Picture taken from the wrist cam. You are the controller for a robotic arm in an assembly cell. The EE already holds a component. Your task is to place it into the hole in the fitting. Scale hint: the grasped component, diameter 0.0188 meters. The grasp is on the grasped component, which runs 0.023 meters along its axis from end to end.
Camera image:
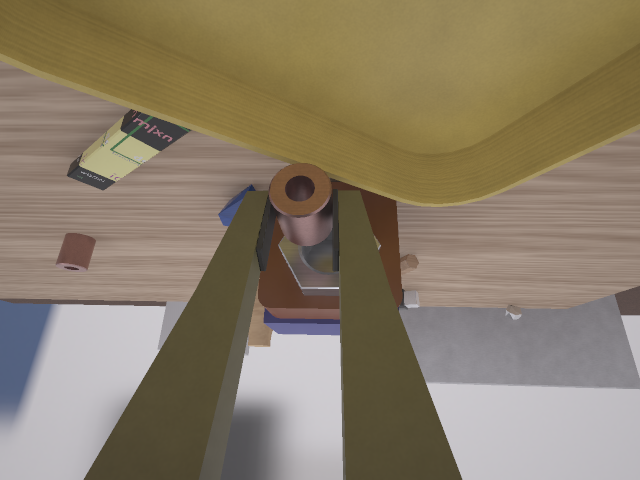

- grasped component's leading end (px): (306, 221)
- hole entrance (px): (328, 244)
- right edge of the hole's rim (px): (356, 240)
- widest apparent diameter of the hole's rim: 56 px
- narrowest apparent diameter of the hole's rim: 52 px
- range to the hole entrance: 14.0 cm
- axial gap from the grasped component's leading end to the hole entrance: 19.8 mm
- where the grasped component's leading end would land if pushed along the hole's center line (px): (311, 242)
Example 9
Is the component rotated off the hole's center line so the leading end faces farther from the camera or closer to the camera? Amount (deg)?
0°
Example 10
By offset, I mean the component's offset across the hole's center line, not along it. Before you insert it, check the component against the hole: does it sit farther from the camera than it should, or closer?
Farther
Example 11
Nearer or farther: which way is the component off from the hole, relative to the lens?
Farther
